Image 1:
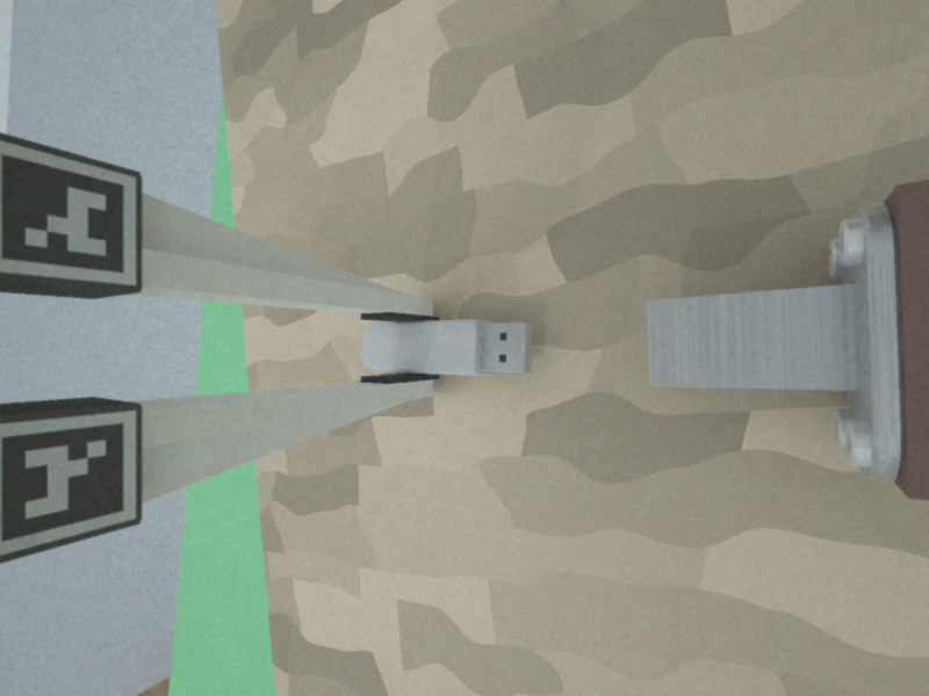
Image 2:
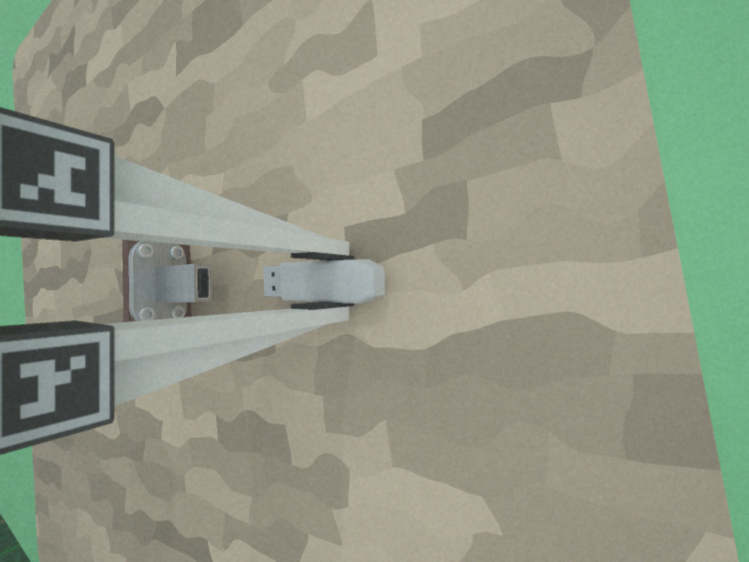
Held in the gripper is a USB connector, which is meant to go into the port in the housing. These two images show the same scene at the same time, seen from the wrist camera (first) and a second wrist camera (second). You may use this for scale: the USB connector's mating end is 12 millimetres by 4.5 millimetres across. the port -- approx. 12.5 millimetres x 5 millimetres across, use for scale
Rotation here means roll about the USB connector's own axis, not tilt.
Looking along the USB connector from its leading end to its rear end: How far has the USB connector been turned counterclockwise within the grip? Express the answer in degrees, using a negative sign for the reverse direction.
-3.3
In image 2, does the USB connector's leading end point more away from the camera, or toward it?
Away
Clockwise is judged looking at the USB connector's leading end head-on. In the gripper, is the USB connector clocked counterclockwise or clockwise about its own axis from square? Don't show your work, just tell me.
Clockwise
